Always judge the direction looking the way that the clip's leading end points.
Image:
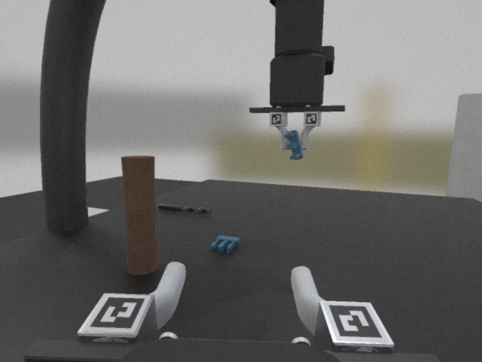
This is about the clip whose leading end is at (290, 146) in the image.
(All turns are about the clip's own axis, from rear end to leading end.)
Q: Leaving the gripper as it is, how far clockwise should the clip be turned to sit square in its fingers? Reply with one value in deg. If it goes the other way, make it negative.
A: -17
